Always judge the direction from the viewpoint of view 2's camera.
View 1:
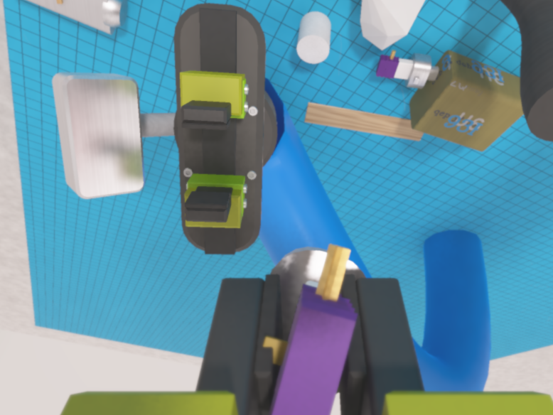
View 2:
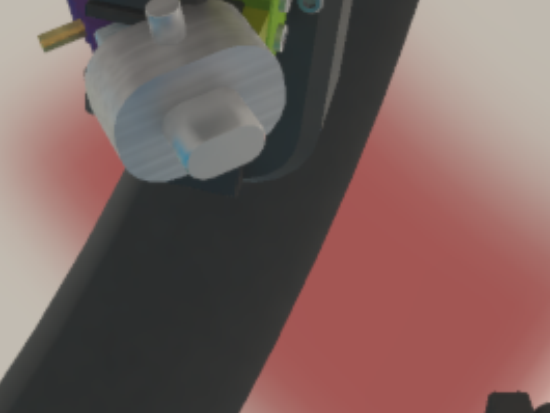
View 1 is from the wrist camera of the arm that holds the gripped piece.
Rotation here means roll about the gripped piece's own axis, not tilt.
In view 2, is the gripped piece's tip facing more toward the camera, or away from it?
Toward
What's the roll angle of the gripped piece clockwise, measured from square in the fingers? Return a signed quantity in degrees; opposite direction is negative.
-15
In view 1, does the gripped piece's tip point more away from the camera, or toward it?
Away
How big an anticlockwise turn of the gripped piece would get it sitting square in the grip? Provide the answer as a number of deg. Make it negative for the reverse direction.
-15
